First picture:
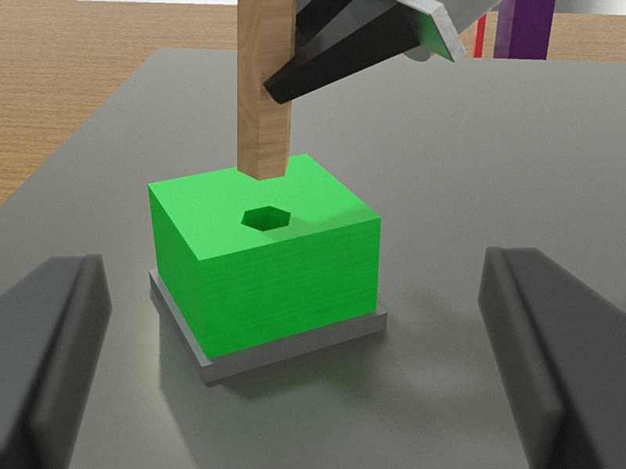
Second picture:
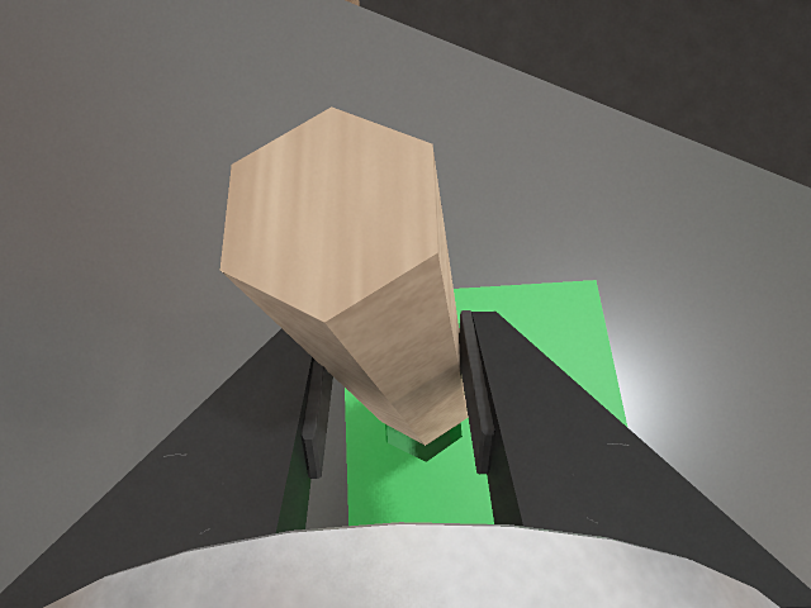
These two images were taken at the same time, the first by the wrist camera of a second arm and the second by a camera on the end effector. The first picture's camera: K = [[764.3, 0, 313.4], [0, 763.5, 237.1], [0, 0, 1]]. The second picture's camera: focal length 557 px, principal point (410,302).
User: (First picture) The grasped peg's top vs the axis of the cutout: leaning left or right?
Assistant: Right

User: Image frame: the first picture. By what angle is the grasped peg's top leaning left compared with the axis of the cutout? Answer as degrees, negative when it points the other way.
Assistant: -3

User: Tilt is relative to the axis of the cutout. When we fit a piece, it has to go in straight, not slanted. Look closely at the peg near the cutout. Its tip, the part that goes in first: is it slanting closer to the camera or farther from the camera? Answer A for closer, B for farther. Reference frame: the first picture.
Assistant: B

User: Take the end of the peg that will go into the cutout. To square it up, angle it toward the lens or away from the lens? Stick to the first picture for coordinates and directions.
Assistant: Toward the lens

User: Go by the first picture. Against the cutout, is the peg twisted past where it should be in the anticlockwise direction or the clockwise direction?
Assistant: clockwise

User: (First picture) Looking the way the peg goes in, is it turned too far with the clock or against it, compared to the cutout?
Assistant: With it

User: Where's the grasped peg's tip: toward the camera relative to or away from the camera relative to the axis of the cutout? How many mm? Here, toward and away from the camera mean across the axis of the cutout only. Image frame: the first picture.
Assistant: 1.0 mm toward

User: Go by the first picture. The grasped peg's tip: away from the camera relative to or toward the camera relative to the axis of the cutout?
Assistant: Toward
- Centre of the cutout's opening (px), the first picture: (266,218)
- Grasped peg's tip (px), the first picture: (263,166)
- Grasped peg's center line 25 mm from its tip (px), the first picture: (264,115)
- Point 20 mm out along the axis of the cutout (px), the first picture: (264,178)
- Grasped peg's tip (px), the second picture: (423,394)
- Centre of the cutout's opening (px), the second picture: (422,417)
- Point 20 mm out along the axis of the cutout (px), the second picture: (425,403)
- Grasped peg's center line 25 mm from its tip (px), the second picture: (410,368)
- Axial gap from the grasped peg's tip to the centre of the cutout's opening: 26.5 mm
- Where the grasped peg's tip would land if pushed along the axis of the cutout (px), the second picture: (419,414)
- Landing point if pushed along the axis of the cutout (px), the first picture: (265,219)
